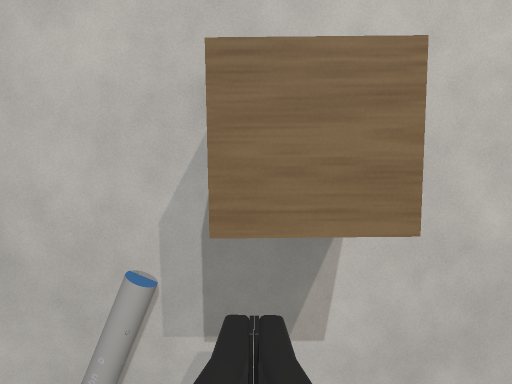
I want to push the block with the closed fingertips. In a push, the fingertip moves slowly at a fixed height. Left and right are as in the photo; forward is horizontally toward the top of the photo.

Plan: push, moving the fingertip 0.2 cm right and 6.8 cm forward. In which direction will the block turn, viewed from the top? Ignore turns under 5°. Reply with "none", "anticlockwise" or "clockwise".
clockwise

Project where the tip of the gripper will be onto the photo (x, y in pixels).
[258, 165]

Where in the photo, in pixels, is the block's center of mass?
[299, 144]

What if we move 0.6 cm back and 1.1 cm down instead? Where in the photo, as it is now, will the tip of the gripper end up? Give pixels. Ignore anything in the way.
[254, 339]

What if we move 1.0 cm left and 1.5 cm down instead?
[229, 321]

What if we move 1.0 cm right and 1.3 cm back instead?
[279, 371]
